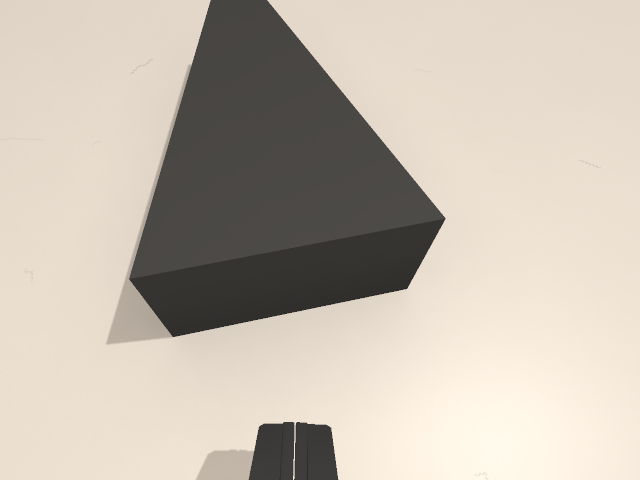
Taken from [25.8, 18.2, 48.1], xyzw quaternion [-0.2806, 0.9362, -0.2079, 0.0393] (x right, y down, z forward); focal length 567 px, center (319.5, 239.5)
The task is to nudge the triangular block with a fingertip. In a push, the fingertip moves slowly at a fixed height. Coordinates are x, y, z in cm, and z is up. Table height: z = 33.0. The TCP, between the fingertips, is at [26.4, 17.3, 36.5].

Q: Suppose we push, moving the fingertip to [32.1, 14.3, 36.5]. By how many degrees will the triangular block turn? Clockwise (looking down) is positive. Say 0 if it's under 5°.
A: 34

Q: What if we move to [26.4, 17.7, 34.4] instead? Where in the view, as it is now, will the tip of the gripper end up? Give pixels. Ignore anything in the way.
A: [285, 460]
